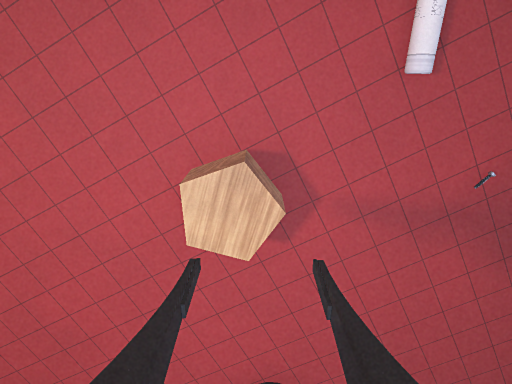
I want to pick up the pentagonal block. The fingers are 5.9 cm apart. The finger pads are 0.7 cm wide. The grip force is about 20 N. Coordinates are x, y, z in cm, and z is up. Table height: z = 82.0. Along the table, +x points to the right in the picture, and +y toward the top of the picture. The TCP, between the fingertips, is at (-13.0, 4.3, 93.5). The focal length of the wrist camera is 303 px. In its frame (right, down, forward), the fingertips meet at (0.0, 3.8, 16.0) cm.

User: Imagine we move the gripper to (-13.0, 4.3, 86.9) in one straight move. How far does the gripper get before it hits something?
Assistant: All the way

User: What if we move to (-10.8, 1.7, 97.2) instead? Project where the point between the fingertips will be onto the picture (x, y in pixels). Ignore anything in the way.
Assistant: (305, 361)
